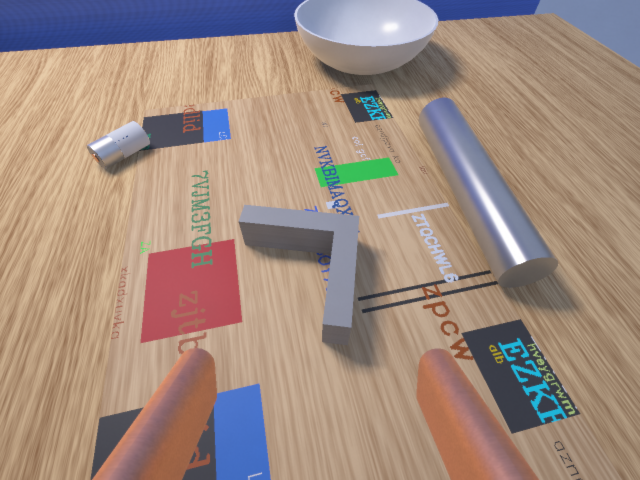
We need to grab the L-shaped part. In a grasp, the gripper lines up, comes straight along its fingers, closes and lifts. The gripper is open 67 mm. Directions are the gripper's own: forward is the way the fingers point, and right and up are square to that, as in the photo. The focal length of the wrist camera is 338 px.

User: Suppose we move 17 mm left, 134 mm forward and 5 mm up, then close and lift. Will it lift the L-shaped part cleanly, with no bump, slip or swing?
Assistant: No

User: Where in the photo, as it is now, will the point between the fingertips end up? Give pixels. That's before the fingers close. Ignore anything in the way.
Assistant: (293, 257)

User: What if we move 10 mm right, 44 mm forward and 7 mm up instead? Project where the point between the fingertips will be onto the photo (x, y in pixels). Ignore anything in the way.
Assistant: (338, 304)

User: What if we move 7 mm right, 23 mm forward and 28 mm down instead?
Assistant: (334, 403)
